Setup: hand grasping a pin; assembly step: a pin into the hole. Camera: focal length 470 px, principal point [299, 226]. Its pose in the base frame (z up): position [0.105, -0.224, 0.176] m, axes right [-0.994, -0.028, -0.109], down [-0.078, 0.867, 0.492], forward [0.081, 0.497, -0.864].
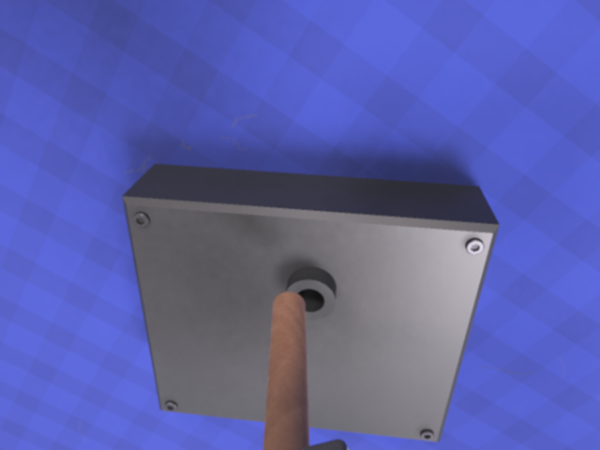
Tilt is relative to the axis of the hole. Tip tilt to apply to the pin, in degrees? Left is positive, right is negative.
-6°
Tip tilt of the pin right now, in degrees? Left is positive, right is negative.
+6°
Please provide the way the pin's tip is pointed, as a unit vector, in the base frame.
[0.12, 0.05, -0.99]
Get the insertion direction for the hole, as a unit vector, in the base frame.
[0.00, 0.00, -1.00]
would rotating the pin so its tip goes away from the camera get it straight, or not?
no
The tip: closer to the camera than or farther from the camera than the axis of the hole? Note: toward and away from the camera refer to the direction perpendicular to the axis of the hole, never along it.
closer
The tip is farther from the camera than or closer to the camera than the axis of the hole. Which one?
closer
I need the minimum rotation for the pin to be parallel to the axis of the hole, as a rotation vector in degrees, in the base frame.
[-3, 7, 0]
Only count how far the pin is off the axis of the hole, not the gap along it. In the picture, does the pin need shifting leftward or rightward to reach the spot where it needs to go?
It needs shifting rightward.
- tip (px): [288, 305]
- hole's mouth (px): [309, 300]
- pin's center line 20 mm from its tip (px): [287, 367]
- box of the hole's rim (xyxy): [295, 288, 324, 312]
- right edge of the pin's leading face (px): [304, 307]
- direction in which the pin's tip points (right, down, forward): [-0.01, -0.46, 0.89]
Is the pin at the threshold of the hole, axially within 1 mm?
no
